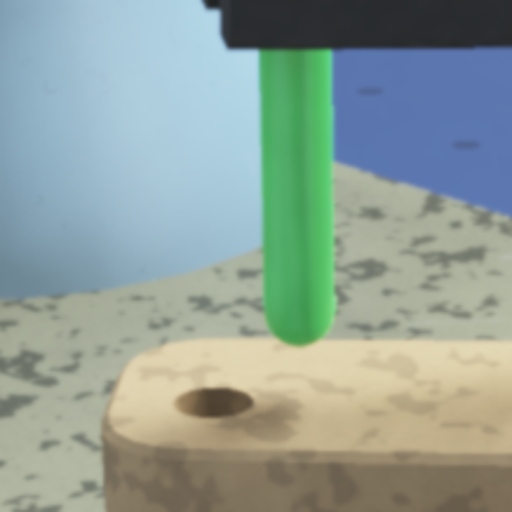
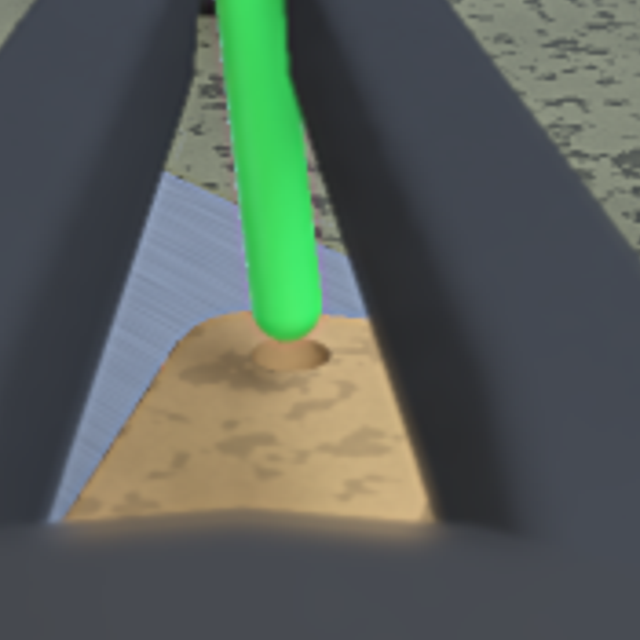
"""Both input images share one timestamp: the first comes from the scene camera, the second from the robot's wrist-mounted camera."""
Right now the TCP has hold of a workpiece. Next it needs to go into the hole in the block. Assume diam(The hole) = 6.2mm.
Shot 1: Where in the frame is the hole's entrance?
(213, 402)
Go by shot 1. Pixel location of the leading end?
(299, 342)
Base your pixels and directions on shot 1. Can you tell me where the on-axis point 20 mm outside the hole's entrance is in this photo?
(203, 153)
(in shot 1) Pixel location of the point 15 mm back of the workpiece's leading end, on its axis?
(296, 163)
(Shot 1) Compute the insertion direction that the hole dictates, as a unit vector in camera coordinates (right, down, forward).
[0.05, 0.96, 0.27]
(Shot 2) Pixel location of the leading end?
(290, 337)
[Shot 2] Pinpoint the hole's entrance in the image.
(291, 354)
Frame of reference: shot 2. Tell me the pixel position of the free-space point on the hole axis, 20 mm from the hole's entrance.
(291, 105)
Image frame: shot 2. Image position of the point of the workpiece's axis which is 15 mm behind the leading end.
(268, 145)
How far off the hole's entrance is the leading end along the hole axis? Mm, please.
4 mm
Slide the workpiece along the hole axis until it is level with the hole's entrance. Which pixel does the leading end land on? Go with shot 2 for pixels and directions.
(290, 393)
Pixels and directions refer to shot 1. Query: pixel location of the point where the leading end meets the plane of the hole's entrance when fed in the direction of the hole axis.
(301, 396)
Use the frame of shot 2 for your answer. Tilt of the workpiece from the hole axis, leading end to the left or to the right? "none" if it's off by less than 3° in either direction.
right
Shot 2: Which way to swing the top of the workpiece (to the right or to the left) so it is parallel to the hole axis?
right
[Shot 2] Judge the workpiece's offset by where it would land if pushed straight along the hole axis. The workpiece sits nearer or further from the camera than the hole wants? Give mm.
Nearer, 7 mm.
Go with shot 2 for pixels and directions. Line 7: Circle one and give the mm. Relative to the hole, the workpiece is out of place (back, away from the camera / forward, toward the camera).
Forward, toward the camera, 7 mm
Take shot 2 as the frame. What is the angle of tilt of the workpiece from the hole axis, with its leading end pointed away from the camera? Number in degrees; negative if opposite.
0
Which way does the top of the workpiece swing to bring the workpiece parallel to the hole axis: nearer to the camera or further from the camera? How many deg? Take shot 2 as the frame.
0°
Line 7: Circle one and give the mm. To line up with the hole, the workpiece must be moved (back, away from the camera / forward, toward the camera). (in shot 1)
Forward, toward the camera, 1 mm
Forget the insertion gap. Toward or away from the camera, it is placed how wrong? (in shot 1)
Too far away from the camera
